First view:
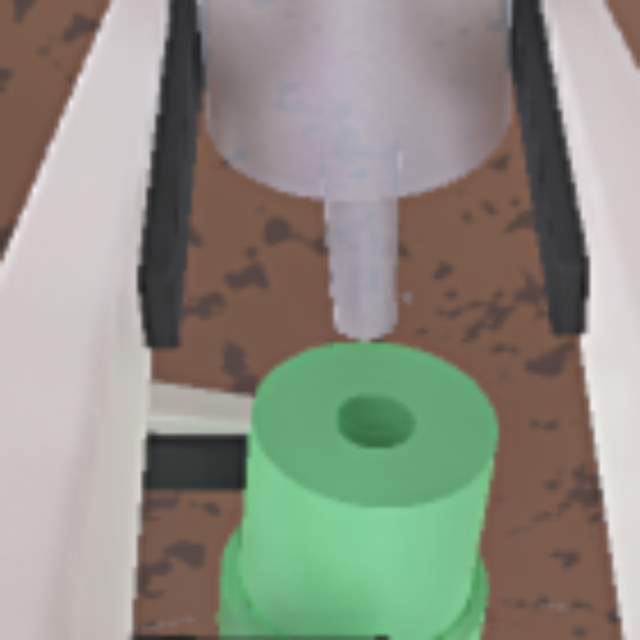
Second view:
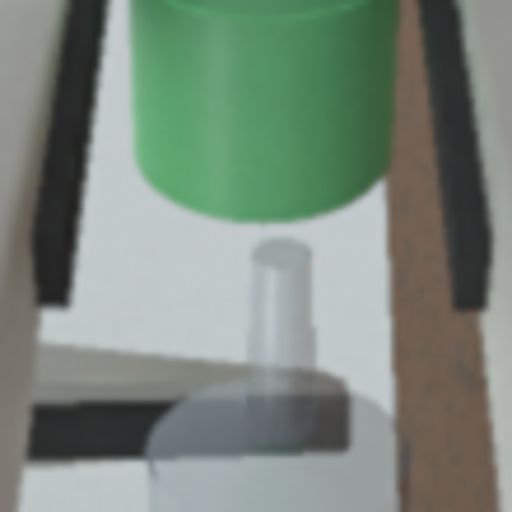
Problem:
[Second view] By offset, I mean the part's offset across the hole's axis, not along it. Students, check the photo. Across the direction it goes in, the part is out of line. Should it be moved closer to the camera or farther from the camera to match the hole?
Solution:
Farther

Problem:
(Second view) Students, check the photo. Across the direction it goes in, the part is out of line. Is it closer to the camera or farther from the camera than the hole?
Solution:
Closer

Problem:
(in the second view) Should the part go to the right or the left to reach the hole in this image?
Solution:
The left

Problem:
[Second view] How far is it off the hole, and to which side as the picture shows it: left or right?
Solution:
1.4 mm to the right

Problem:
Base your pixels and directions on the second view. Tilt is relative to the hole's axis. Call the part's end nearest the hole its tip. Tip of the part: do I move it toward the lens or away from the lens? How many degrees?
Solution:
Toward the lens, 7°

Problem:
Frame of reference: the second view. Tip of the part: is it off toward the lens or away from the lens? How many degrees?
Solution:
Away from the lens, 7°
